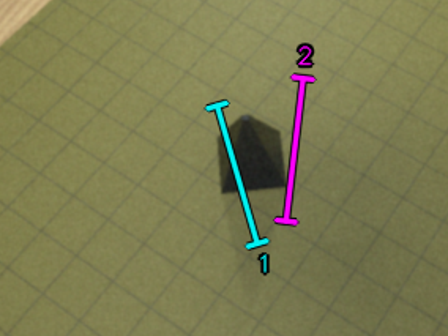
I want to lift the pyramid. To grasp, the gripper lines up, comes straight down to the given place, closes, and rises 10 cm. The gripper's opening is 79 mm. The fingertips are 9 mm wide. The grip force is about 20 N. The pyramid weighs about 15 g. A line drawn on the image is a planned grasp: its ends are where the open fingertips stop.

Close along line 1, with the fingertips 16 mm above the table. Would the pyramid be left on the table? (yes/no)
no
